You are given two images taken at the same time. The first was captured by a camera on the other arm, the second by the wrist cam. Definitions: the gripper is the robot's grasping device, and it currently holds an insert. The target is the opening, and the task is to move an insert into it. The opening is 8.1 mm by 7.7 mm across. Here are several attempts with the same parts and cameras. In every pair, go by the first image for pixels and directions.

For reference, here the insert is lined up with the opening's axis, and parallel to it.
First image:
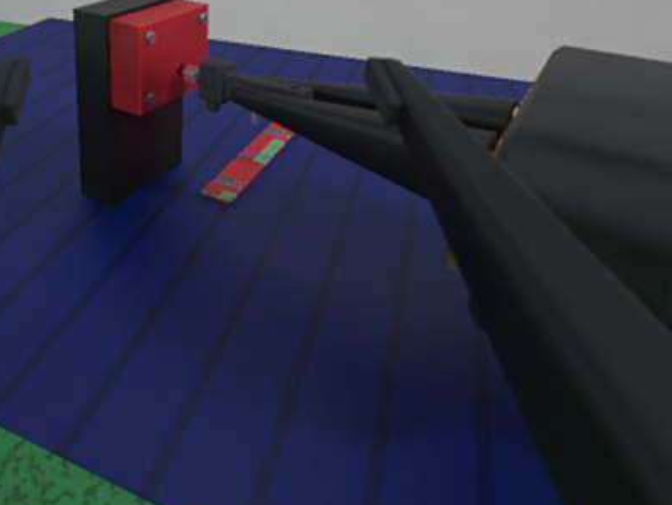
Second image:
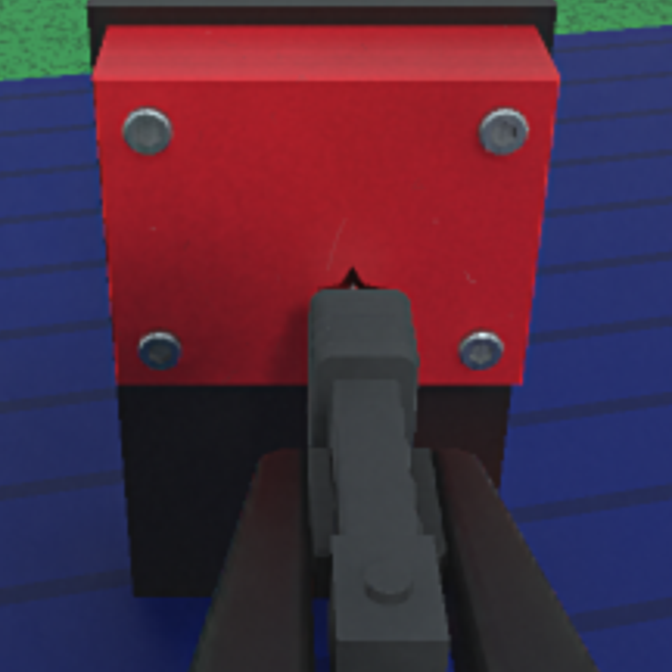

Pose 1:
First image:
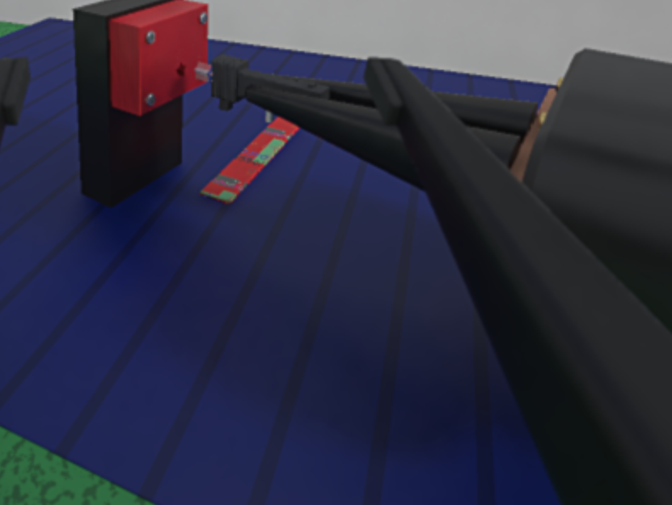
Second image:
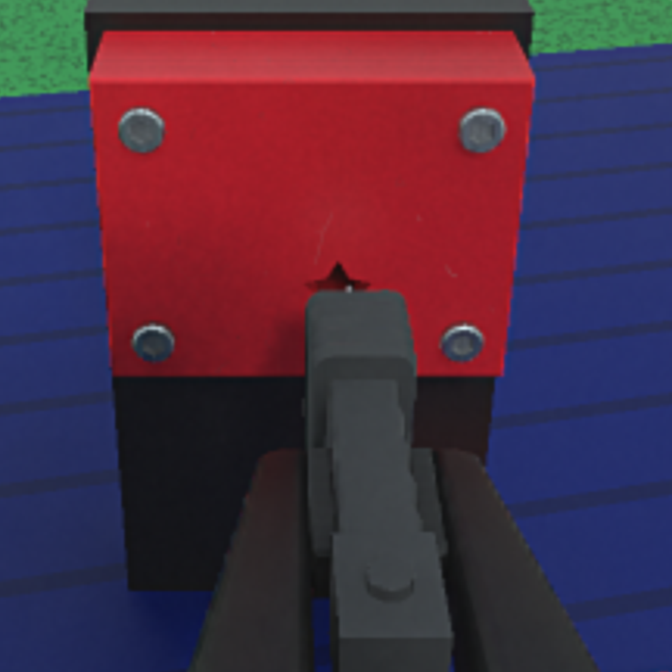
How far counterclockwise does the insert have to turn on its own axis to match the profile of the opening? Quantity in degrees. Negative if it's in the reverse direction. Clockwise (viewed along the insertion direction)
0.0

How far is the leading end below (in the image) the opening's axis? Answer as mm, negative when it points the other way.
-2.1
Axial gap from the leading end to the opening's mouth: 8.6 mm

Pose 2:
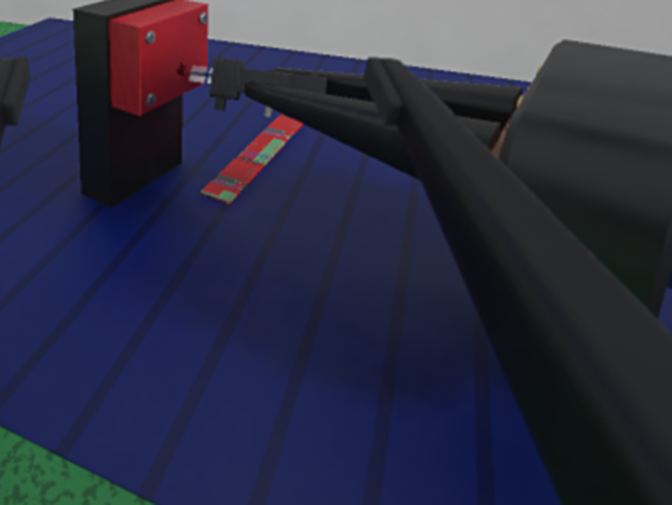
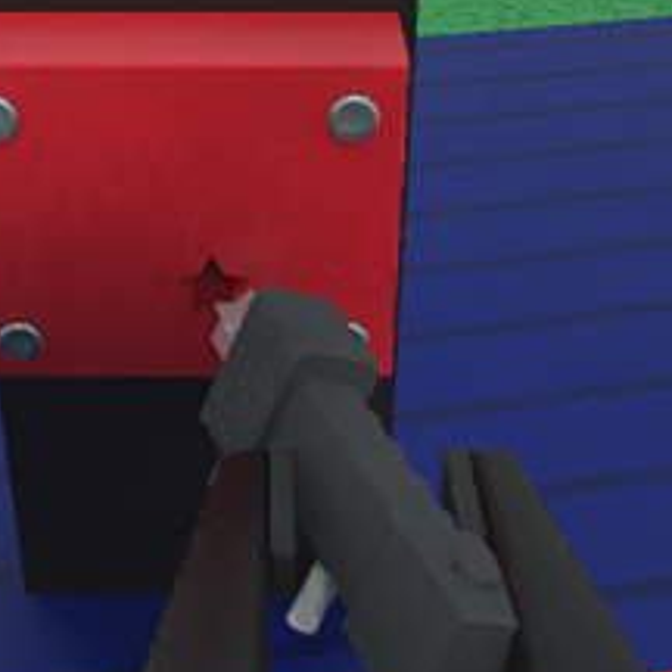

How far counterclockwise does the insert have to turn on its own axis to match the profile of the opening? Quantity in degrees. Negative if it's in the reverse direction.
+24.6

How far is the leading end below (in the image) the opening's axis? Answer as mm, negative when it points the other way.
+0.2

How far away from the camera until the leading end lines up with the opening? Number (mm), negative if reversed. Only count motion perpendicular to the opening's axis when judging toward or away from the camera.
-3.3
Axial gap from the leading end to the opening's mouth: 3.6 mm

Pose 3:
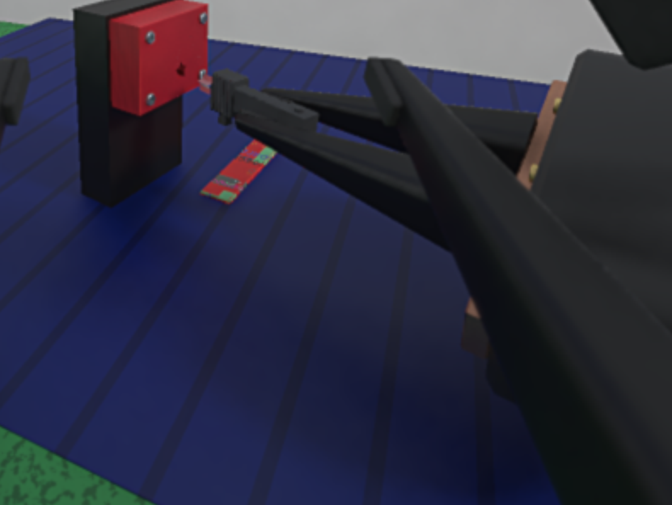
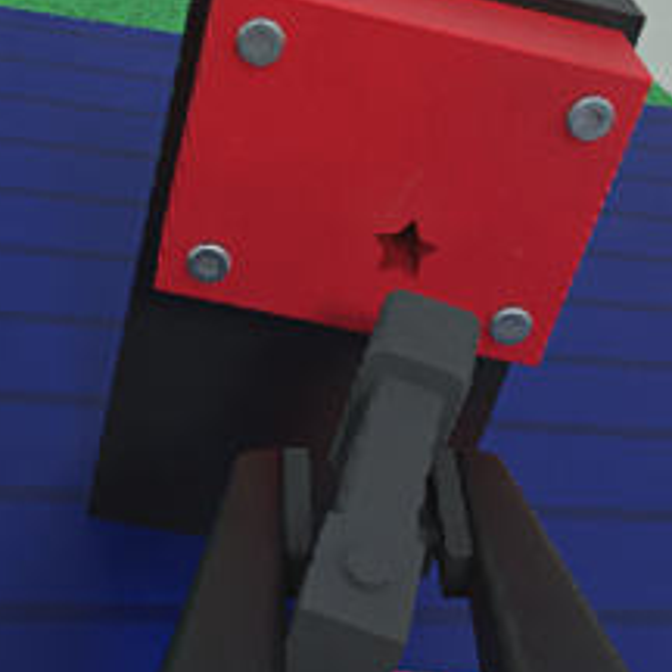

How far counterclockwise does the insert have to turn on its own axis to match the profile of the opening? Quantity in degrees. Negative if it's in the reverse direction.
+1.5

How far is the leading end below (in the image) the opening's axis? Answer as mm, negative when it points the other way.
+2.1

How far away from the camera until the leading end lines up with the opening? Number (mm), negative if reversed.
-3.5
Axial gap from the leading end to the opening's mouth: 10.4 mm

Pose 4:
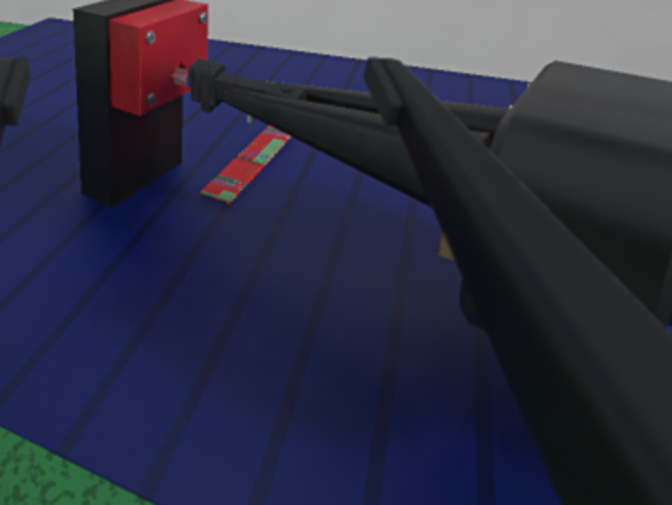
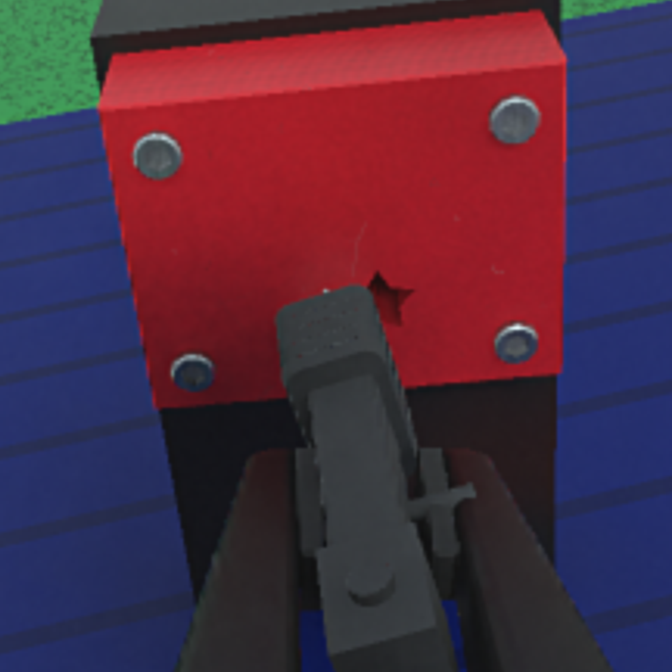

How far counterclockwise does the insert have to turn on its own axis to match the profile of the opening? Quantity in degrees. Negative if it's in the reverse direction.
-12.0

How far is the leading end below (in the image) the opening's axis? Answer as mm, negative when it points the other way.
+2.2

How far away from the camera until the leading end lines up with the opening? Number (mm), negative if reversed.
+4.7
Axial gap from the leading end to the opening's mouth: 1.6 mm
